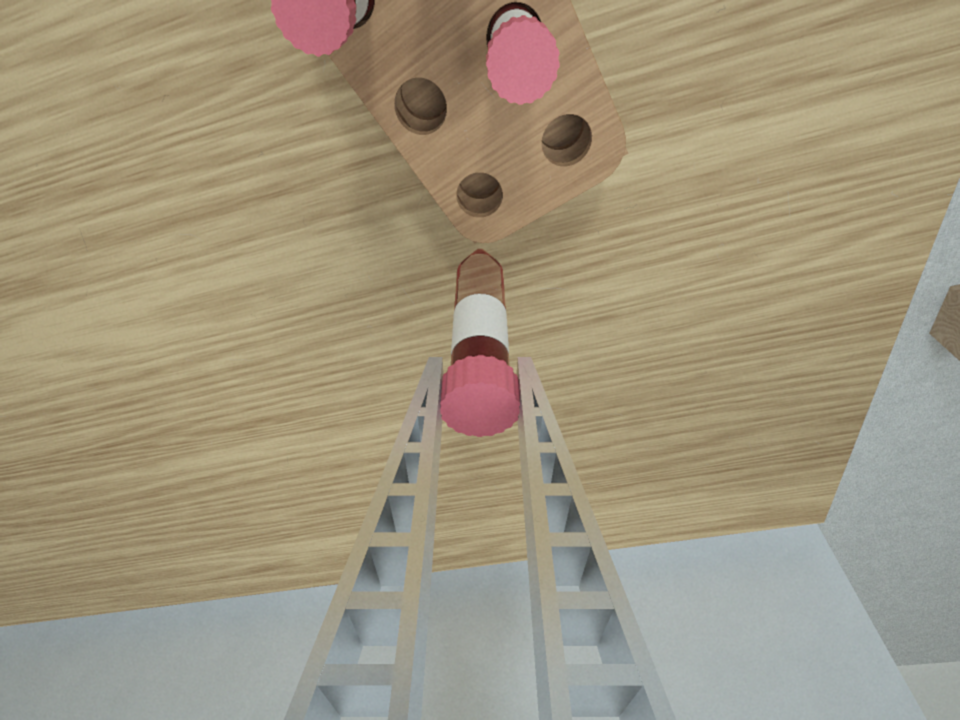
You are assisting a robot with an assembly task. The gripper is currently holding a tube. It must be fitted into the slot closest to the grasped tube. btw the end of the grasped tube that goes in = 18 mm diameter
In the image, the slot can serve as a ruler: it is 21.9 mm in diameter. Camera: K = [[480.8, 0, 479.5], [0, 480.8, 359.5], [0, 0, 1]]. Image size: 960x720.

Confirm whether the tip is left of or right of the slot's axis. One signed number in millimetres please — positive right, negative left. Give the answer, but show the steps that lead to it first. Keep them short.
Tip at (480, 253), slot at (479, 195)
Gap along the axis ≈ 43.7 mm
Pushed straight in, it lands at (480, 206)
Its miss has a component of 0.4 px right
Scale that way ≈ 2.11 px/mm
Offset = 0.4 / 2.11 = 0.2 mm
Final answer: 0.2
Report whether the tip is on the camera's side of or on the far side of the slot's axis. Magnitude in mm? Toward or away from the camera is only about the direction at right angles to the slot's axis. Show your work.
Tip at (480, 253), slot at (479, 195)
Gap along the axis ≈ 43.7 mm
Pushed straight in, it lands at (480, 206)
Its miss has a component of 10.9 px away from the camera
Scale that way ≈ 2.03 px/mm
Offset = 10.9 / 2.03 = 5.4 mm
Final answer: 5.4 mm to the far side
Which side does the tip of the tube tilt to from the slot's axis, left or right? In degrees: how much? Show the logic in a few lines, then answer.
Tip at (480, 253)
50 mm back along its center line: (480, 329)
If it were straight, that would be at (480, 329)
The difference has a component of 0.0 px right
At about 3.01 px/mm, that's 0.0 / 3.01 = 0.0 mm
Its rear end leans asin(0.0 / 50) = 0° that way
Final answer: 0°
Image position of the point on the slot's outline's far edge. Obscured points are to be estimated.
(479, 217)
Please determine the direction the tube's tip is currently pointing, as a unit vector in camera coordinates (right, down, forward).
[0.00, -0.67, 0.74]
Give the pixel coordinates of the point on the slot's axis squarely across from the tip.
(479, 241)
